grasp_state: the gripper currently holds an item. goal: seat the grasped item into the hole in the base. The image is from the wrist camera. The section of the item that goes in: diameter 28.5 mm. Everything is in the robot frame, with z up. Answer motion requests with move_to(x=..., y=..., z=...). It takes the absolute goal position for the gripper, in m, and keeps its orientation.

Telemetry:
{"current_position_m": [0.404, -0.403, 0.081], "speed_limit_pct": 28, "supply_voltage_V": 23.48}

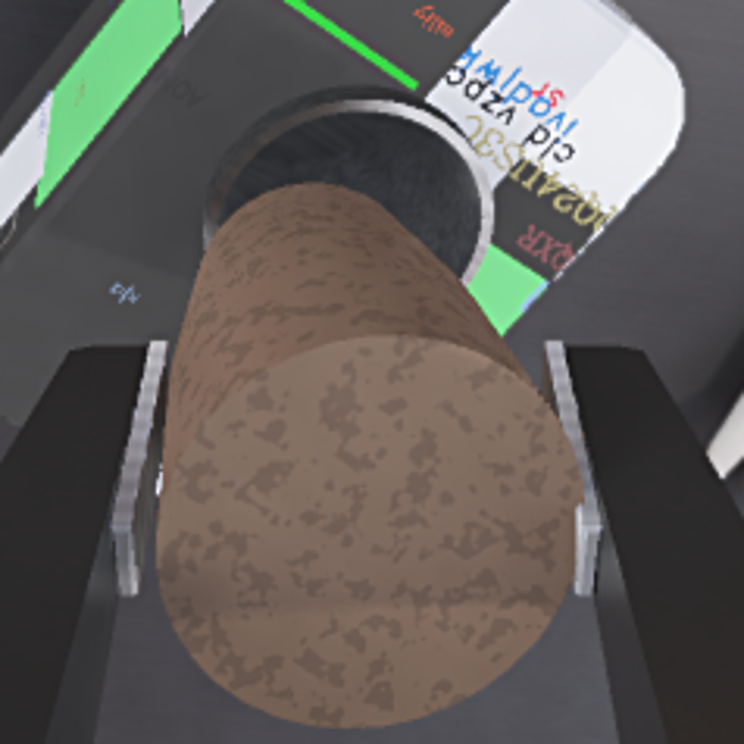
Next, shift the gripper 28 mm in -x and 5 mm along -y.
move_to(x=0.376, y=-0.408, z=0.081)
